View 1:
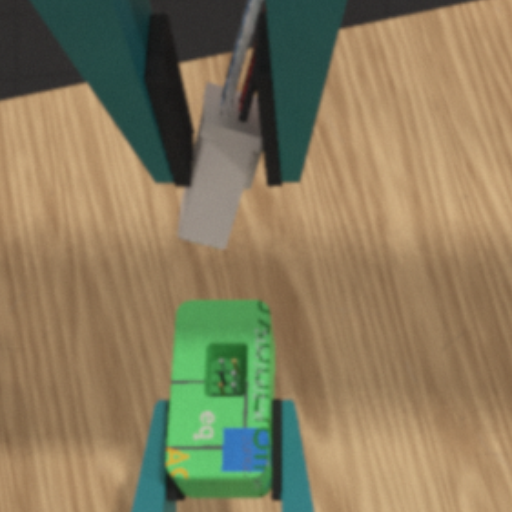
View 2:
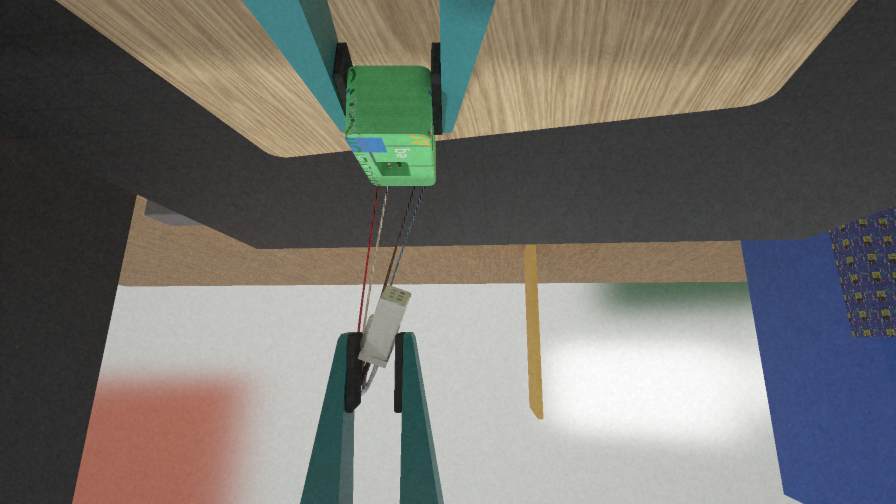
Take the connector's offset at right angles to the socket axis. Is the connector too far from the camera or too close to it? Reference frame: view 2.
Too far from the camera, by 10 mm.
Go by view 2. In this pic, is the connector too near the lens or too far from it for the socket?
Too far
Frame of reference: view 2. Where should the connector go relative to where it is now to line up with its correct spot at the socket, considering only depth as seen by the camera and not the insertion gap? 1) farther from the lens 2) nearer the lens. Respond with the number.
2
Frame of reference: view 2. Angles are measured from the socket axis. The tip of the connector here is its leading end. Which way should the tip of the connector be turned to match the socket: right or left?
Left
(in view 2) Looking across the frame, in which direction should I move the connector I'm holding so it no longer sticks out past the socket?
To the left.
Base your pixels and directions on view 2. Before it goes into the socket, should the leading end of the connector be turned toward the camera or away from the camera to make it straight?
away
